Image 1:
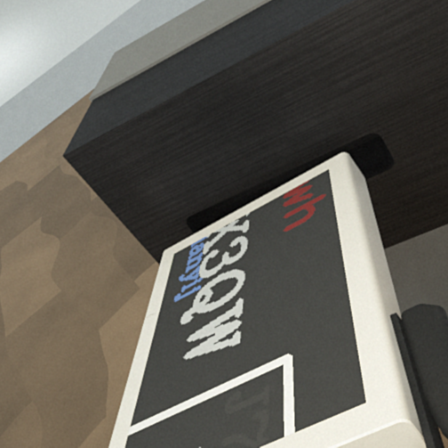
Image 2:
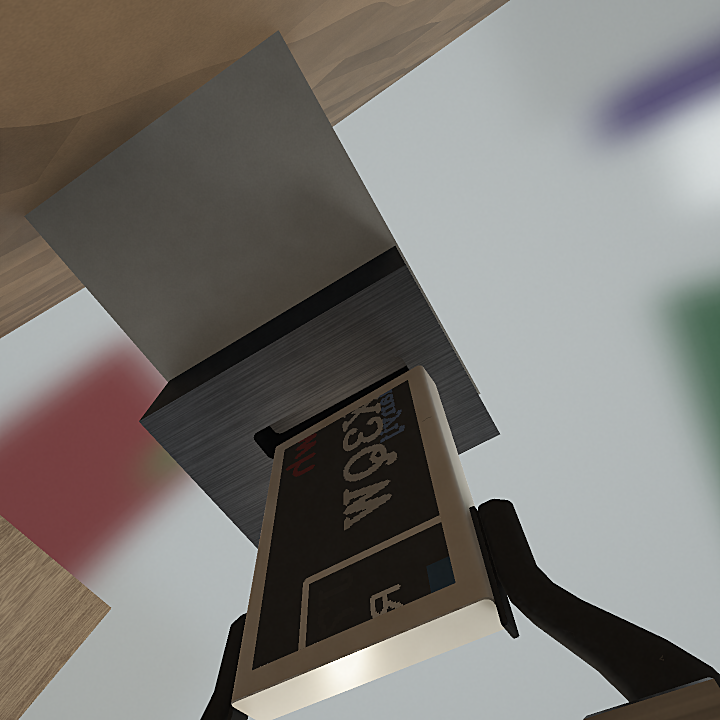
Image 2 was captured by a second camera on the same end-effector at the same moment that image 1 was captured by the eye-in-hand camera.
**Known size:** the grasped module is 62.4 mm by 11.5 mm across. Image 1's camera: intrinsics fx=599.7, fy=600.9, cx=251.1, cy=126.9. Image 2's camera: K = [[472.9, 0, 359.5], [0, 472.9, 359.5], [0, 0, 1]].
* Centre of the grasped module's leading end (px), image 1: [260, 217]
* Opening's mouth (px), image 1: [286, 193]
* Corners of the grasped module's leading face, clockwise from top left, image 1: [161, 251], [346, 149], [367, 181], [184, 278]
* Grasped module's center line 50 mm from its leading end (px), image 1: [254, 352]
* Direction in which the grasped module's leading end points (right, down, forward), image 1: [0.04, -0.42, 0.91]
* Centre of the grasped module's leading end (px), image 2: [352, 418]
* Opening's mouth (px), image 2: [332, 410]
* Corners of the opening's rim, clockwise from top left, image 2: [250, 435], [399, 353], [417, 383], [271, 461]
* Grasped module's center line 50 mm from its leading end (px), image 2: [357, 534]
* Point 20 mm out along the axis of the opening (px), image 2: [331, 440]
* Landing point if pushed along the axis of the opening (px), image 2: [352, 405]
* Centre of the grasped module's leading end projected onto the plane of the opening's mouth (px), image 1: [260, 198]
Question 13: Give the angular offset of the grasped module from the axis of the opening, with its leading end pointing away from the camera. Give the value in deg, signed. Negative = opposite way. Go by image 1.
6
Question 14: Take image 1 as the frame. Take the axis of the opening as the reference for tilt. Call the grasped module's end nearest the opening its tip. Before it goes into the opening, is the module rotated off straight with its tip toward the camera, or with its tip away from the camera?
It's rotated with its tip away from the camera.
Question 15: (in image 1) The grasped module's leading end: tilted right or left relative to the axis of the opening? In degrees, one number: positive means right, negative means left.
0
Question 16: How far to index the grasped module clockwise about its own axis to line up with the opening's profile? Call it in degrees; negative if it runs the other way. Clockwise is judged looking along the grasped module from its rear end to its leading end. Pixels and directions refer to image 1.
3
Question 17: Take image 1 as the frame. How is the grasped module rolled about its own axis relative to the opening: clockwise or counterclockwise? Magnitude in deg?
Counterclockwise, 3°
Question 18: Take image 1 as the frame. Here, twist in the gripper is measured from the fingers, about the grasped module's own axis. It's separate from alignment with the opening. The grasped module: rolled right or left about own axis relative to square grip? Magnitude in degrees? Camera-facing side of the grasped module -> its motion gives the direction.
0°
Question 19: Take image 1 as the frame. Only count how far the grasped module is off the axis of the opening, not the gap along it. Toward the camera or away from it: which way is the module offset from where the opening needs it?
Away
